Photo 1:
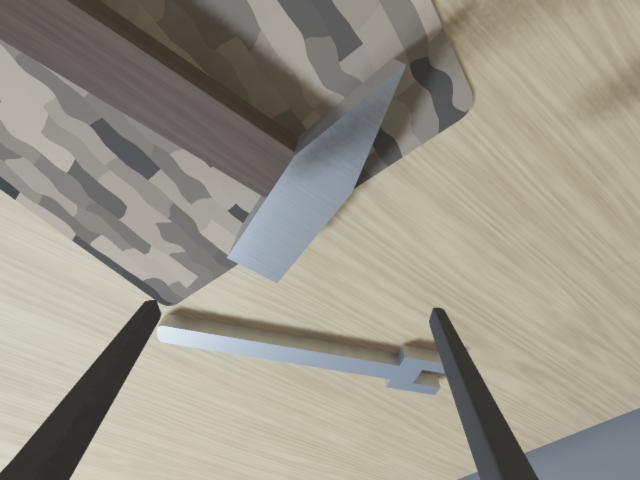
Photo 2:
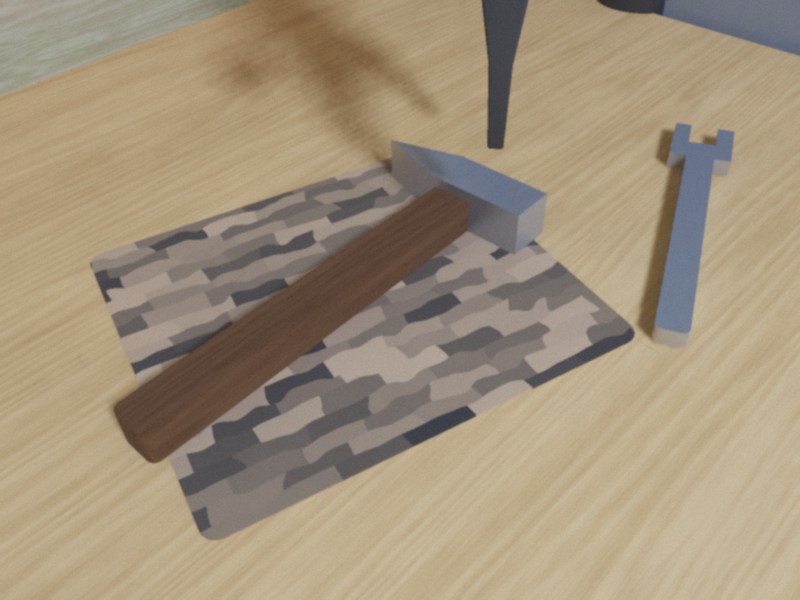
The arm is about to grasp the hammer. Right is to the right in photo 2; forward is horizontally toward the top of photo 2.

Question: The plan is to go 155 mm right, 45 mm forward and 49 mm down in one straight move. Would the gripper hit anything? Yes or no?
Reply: No
